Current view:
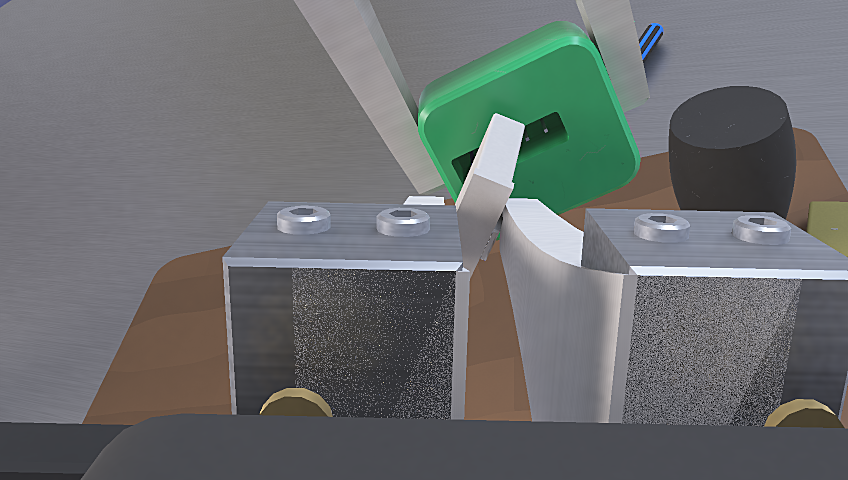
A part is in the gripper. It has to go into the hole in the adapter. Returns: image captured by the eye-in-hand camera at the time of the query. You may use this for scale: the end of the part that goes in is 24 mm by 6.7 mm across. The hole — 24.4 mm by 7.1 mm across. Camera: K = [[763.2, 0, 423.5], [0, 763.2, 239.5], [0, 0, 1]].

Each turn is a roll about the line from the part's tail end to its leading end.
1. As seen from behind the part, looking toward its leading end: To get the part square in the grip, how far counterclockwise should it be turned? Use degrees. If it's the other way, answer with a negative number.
17.3

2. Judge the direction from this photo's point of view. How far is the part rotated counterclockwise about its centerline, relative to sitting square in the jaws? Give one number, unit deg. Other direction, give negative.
-17.3

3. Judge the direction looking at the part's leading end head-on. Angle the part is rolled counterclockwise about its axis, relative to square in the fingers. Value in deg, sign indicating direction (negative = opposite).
17.3

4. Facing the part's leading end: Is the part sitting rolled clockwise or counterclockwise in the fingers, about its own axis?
counterclockwise

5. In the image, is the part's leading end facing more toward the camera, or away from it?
away
